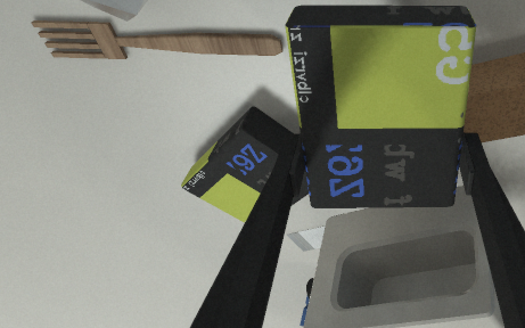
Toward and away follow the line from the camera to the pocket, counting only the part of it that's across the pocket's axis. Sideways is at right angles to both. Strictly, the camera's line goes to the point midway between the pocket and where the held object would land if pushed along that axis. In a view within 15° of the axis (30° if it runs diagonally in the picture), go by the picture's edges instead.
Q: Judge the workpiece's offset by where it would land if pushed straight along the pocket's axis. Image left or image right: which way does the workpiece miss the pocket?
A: Image right

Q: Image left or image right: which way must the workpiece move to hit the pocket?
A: Image left

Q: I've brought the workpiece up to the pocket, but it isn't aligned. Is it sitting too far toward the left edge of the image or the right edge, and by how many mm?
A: The right edge, 14 mm

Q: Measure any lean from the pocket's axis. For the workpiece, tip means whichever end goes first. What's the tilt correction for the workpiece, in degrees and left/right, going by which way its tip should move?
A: 27.7° right

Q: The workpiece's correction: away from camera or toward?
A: Toward the camera.

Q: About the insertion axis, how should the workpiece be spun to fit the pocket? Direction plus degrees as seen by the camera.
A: CW 8.5°
